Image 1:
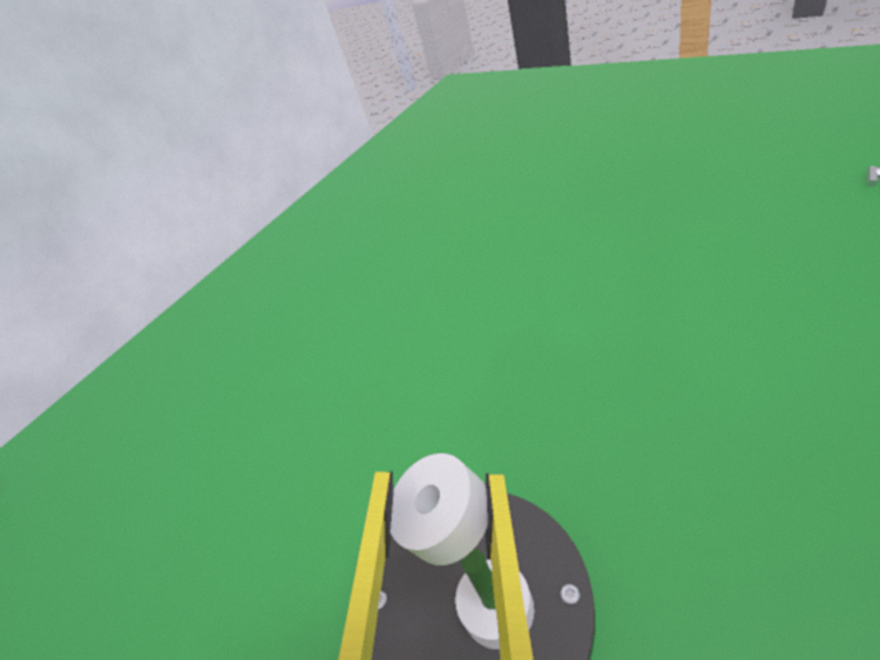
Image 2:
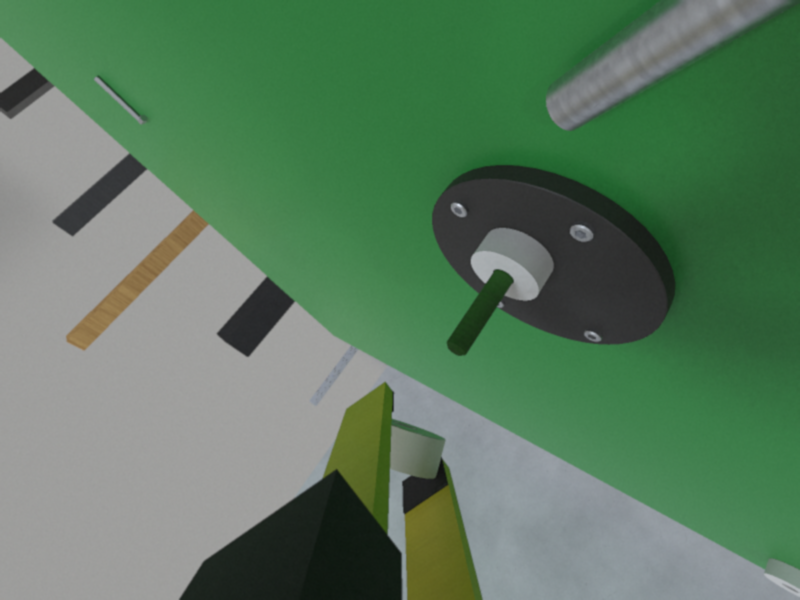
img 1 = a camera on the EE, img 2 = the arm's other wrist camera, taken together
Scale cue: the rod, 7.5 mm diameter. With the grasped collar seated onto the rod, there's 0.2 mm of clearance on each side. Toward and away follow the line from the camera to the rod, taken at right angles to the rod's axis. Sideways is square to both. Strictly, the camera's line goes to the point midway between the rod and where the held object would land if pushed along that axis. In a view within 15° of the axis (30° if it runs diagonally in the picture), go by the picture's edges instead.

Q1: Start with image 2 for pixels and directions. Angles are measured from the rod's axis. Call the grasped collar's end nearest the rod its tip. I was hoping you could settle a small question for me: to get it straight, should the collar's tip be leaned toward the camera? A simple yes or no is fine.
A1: No
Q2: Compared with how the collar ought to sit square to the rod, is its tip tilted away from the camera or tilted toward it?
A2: Toward it
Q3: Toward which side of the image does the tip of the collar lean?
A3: Left
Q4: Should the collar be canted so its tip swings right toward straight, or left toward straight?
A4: Right
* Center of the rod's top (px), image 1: [471, 558]
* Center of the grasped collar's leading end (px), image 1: [449, 516]
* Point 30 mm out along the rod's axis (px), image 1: [447, 511]
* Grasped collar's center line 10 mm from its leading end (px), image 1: [429, 500]
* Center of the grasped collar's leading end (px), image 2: [405, 425]
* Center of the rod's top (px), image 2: [454, 351]
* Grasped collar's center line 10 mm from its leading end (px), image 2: [394, 459]
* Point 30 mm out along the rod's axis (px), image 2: [400, 432]
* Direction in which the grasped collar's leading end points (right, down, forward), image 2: [0.30, -0.93, 0.22]
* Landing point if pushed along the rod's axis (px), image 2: [453, 351]
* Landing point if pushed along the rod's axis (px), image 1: [472, 558]
